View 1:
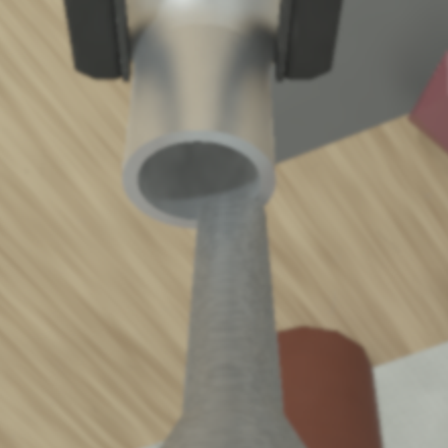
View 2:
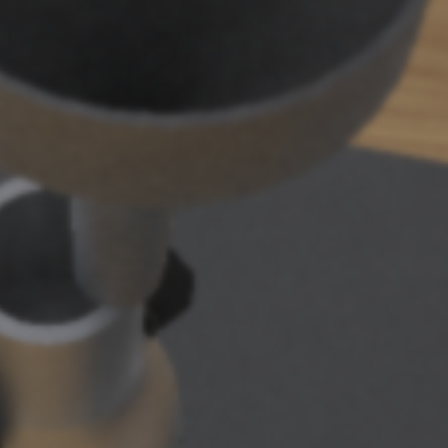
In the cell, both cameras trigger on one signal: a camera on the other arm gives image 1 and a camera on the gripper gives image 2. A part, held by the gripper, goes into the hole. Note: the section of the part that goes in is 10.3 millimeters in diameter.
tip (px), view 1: [231, 214]
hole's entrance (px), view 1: [198, 182]
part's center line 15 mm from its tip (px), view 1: [232, 331]
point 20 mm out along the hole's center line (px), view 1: [194, 339]
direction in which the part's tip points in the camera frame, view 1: [0.02, -0.71, 0.71]
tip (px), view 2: [118, 266]
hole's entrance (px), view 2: [49, 255]
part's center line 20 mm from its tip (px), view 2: [128, 157]
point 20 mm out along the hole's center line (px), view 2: [42, 135]
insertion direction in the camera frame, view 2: [0.00, 0.67, 0.74]
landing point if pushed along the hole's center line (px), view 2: [118, 268]
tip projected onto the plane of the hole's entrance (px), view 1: [231, 211]

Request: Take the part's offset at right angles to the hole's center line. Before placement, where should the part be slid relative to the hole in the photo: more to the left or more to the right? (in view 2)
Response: It should be slid more to the left.

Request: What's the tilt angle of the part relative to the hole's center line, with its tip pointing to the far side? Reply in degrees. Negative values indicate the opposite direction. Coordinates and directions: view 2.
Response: 3

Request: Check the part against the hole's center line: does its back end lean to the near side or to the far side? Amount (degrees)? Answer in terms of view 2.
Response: 3° to the near side

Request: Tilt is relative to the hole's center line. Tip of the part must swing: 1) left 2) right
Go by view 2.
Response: 2

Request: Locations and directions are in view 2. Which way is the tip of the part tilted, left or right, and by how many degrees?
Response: Left, 2 degrees

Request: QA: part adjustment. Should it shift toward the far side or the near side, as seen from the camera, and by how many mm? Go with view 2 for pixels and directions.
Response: Far side, 1.7 mm

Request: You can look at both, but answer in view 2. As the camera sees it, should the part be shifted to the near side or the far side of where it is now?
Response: the far side

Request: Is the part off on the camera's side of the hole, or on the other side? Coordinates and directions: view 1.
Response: the other side

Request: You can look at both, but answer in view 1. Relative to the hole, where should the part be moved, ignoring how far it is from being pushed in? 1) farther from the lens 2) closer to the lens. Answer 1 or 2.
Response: 2
